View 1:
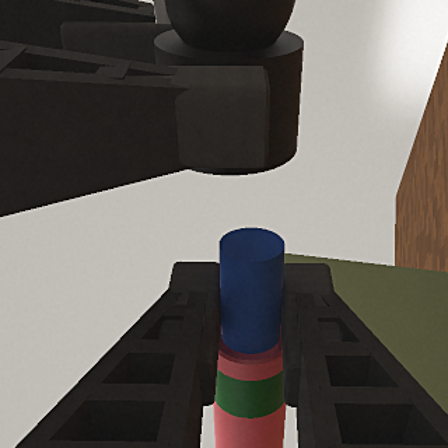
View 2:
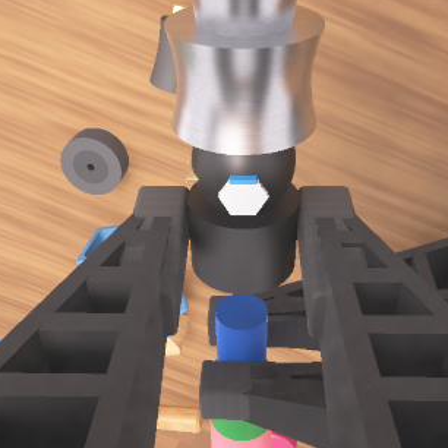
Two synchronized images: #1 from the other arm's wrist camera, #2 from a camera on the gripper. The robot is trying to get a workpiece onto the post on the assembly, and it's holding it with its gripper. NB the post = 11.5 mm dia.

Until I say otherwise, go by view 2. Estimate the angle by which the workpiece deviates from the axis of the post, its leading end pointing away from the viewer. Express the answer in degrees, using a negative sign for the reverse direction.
0

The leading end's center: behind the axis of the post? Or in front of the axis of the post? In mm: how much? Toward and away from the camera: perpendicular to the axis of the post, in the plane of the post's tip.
In front, 3 mm

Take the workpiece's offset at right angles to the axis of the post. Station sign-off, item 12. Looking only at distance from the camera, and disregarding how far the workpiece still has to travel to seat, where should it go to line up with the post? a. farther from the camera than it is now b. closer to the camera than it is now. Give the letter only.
a

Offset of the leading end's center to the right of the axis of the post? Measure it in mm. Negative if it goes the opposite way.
0

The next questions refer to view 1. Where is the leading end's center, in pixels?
(230, 148)

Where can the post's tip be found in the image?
(251, 243)

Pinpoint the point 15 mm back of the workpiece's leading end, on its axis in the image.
(229, 40)

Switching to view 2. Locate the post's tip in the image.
(241, 311)

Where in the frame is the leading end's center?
(243, 260)

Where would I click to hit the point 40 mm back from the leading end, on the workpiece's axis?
(244, 61)

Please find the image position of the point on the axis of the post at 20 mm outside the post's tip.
(241, 238)

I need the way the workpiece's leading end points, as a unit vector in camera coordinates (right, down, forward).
[0.01, 0.80, 0.60]

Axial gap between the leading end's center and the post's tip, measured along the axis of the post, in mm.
17 mm

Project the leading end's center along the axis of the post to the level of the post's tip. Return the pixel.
(242, 322)

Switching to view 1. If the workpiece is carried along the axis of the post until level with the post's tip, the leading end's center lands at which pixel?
(231, 244)
